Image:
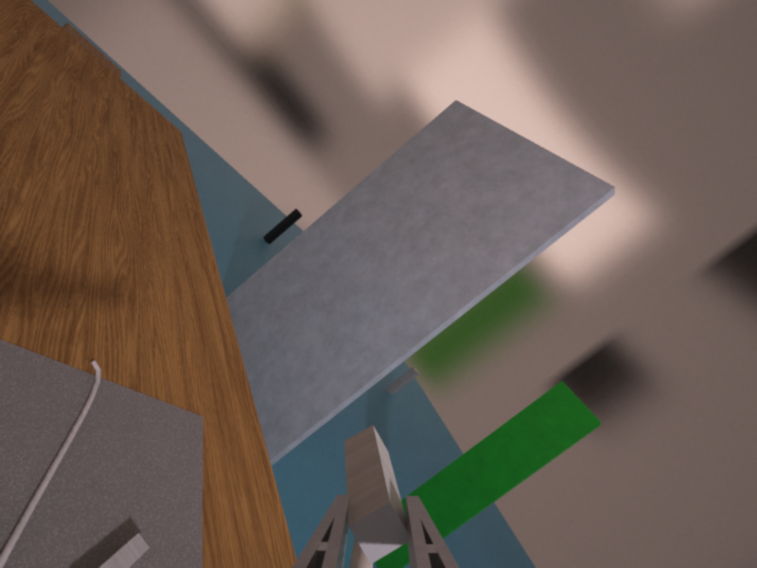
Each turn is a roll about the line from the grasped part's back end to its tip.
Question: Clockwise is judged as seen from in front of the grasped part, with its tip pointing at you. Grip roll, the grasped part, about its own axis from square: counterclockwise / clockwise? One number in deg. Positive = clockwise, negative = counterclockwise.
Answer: 29

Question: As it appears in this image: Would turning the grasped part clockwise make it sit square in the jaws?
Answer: yes

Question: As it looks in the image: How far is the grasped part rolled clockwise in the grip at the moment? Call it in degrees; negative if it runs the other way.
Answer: -29

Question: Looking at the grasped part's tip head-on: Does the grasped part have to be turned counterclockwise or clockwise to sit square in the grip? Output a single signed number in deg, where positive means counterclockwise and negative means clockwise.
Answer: 29
